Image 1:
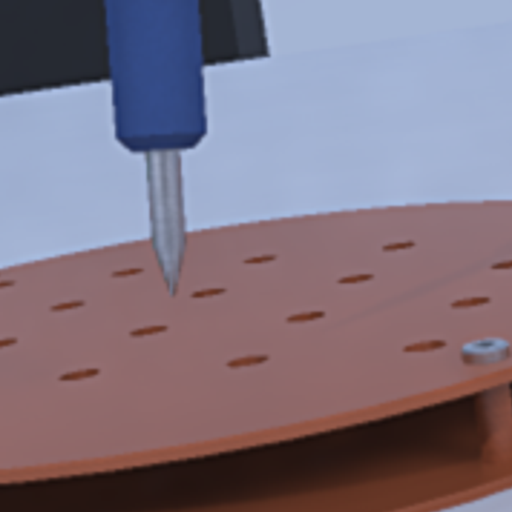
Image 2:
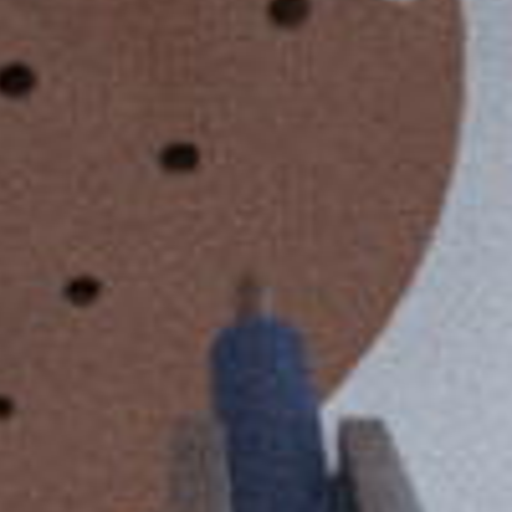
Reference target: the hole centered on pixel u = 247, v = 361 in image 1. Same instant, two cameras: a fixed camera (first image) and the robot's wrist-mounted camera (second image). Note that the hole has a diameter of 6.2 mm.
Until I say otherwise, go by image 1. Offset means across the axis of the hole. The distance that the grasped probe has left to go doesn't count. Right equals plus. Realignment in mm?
8.7 mm
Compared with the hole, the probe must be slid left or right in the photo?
Right
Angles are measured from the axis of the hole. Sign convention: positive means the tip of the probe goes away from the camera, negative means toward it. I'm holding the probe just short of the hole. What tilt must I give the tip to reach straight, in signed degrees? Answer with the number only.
8
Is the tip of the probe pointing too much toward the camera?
Yes
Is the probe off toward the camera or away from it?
toward
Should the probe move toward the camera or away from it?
away
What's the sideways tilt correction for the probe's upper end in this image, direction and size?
Left, 6°
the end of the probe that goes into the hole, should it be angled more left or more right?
right
